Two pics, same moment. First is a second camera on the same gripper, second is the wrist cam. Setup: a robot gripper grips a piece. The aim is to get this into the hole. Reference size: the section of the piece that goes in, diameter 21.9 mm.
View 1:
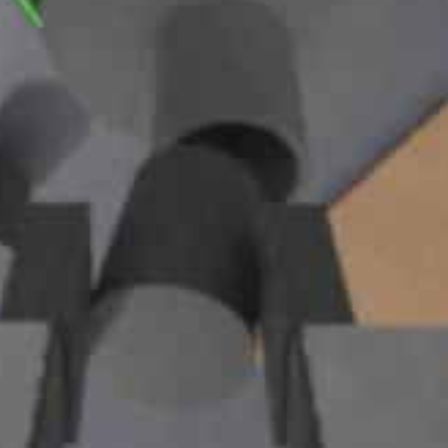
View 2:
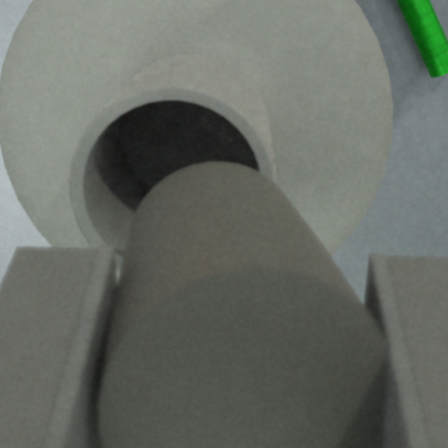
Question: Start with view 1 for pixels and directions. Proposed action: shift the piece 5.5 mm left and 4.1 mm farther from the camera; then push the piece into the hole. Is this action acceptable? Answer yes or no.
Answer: No. That move goes the wrong way. Swing the piece's rear end 8 degrees right and 4 degrees farther from the camera, pivoting on its leading end. Shift the piece 5.5 mm right and 4.1 mm farther from the camera. Then push it straight in.

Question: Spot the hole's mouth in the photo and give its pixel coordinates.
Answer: (230, 173)

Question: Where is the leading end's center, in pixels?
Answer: (196, 194)

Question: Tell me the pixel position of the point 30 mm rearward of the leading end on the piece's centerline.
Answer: (168, 347)

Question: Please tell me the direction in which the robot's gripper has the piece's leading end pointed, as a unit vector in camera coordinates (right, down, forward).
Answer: [0.17, -0.54, 0.83]

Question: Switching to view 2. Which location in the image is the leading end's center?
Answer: (214, 243)

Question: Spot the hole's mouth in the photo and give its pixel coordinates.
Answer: (172, 188)

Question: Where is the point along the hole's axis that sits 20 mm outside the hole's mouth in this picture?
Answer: (153, 246)

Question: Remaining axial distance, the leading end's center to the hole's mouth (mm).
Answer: 8.5 mm

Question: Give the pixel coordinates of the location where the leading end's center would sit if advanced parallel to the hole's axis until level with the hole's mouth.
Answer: (217, 218)

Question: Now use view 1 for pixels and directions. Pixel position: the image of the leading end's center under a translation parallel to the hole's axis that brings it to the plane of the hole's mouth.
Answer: (195, 156)

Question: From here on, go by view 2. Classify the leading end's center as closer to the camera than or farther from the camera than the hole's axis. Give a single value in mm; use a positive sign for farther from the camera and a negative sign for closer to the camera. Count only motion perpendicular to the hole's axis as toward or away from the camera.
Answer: 2.7

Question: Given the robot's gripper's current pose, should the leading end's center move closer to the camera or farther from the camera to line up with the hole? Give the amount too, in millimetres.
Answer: Closer, 2.7 mm

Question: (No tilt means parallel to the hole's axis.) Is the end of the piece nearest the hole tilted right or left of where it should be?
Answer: left

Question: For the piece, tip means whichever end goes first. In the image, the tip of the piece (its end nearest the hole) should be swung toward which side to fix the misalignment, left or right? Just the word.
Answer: right
